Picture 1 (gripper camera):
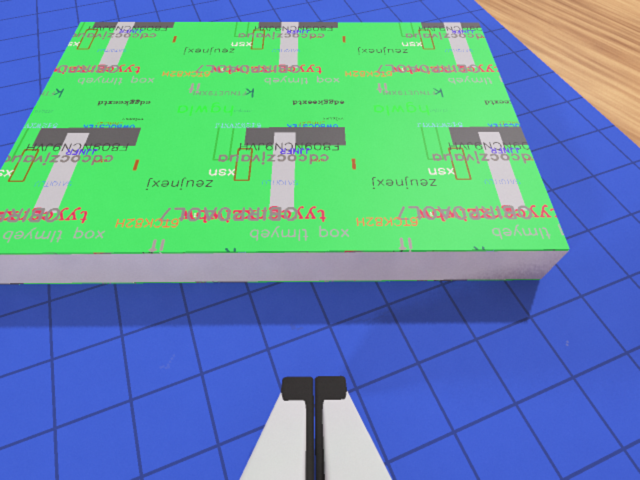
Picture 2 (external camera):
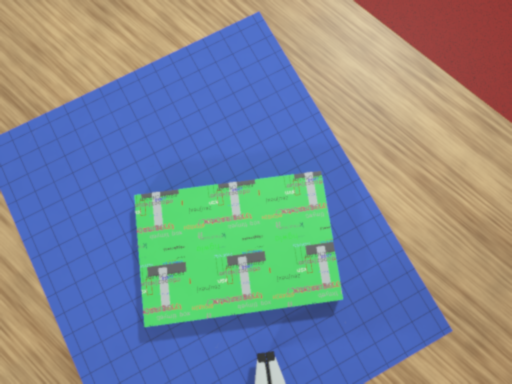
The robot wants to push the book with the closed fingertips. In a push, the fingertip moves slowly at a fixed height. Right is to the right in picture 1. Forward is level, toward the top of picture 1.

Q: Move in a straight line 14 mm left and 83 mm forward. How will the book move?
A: It slides along with almost no turn.
